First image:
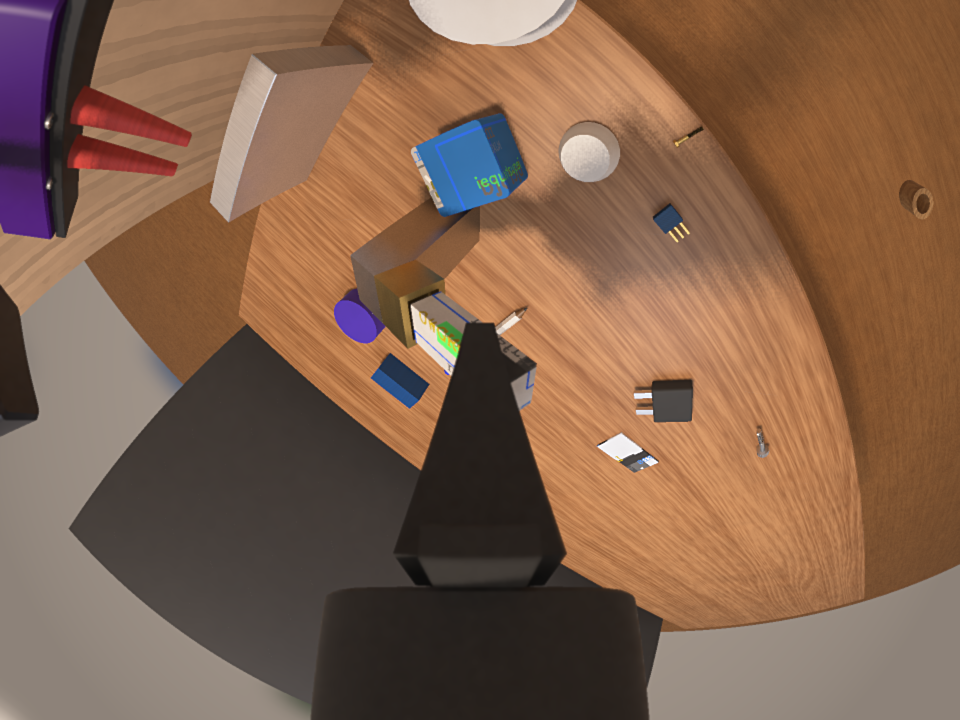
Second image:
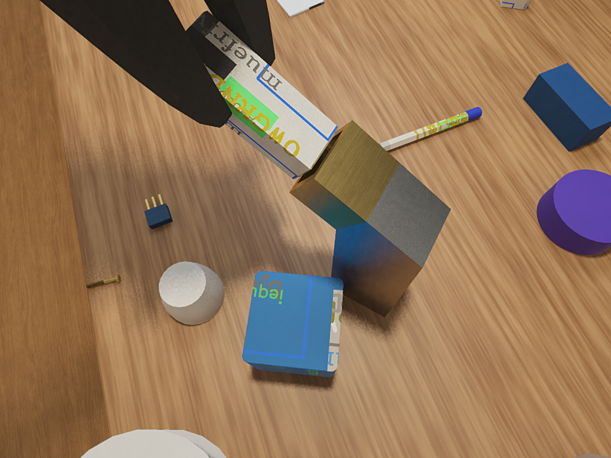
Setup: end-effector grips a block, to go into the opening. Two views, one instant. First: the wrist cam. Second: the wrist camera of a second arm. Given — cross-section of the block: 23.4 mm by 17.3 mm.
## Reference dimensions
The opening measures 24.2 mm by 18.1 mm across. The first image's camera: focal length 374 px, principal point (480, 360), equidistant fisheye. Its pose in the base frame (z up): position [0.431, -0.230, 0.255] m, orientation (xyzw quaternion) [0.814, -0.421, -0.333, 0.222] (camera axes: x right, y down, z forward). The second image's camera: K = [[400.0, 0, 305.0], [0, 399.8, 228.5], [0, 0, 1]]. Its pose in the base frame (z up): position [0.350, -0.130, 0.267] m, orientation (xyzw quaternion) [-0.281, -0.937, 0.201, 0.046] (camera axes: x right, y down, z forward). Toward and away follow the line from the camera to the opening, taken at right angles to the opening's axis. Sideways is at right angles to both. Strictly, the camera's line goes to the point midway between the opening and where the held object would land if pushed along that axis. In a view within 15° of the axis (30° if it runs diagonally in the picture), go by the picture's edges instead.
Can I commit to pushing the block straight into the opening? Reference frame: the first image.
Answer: Yes. It's lined up and straight, so slide it straight in.
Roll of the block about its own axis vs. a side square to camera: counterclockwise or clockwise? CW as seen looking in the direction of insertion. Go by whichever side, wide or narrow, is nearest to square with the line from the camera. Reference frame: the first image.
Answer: Clockwise
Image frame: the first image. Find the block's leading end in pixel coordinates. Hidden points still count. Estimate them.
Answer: (427, 316)
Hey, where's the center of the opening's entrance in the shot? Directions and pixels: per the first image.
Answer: (425, 314)
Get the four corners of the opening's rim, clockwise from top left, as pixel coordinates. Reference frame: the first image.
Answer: (407, 301), (438, 288), (441, 326), (413, 340)
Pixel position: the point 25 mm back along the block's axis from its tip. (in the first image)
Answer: (456, 341)
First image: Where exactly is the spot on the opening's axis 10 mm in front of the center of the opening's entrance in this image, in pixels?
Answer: (436, 324)
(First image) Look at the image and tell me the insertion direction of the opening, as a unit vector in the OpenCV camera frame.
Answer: [-0.63, -0.53, 0.56]
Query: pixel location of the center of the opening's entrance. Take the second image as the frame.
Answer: (319, 157)
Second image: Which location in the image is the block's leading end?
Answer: (316, 154)
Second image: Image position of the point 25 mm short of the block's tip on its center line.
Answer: (270, 115)
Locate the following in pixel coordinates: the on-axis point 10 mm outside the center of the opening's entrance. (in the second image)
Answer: (301, 142)
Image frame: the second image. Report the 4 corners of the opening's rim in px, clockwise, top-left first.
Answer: (323, 143), (343, 129), (314, 173), (296, 184)
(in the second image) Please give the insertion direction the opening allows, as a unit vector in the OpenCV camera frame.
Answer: [0.76, 0.59, 0.26]
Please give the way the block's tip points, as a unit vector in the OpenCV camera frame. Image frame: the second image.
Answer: [0.76, 0.59, 0.26]
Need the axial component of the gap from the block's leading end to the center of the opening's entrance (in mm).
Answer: 2
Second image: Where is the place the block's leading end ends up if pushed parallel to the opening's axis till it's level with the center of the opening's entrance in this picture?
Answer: (319, 157)
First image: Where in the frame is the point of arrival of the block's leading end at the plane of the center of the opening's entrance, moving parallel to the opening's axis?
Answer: (425, 314)
